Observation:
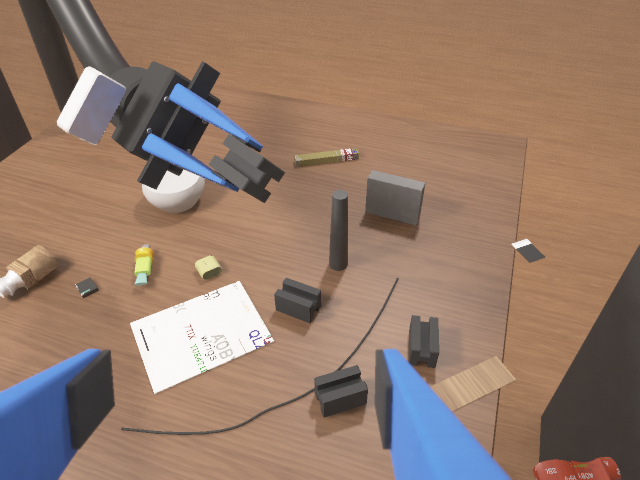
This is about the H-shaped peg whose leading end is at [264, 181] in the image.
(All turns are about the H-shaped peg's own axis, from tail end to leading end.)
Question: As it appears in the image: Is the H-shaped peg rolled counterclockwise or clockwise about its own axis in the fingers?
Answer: Clockwise

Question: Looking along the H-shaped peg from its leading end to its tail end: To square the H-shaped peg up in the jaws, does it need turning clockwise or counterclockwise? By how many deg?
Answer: 3° counterclockwise
